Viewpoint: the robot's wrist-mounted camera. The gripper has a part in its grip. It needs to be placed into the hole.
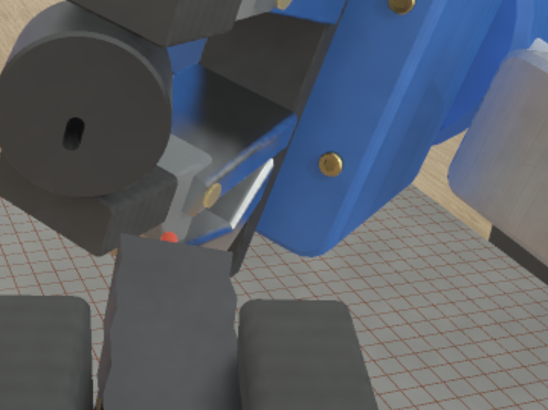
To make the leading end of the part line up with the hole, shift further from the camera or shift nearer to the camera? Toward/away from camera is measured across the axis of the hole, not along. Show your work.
Tip at (167, 246), hole at (73, 134)
Gap along the axis ≈ 25.0 mm
Pushed straight in, it lands at (168, 151)
Its miss has a component of 4.9 px further from the camera
Scale that way ≈ 6.73 px/mm
Offset = 4.9 / 6.73 = 0.7 mm
=> nearer

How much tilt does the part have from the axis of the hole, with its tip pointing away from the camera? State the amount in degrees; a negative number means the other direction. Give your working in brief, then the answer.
If it were straight, the part would be seen about 31° from end-on
It's seen about 31° from end-on
Its back end leans 31 - 31 = 0°
=> 0

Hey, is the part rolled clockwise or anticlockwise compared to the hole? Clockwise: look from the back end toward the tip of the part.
anticlockwise

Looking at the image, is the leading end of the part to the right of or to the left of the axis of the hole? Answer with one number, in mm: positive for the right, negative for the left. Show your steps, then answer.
Tip at (167, 246), hole at (73, 134)
Gap along the axis ≈ 25.0 mm
Pushed straight in, it lands at (168, 151)
Its miss has a component of 96.6 px to the right
Scale that way ≈ 7.42 px/mm
Offset = 96.6 / 7.42 = 13.0 mm
=> 13.0

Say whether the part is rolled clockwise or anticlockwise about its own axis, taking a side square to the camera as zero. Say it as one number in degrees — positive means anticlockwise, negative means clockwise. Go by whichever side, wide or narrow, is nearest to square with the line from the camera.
-10

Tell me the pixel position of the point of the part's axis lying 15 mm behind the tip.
(165, 326)

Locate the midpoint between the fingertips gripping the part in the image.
(163, 398)

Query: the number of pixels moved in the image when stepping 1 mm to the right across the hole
7.5

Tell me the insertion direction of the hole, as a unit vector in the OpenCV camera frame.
[0.03, -0.47, 0.88]

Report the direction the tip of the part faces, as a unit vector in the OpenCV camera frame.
[0.03, -0.47, 0.88]

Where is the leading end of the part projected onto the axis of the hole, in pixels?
(51, 226)

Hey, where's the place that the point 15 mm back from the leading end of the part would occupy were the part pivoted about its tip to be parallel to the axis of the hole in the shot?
(165, 325)

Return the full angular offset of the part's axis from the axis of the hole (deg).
0
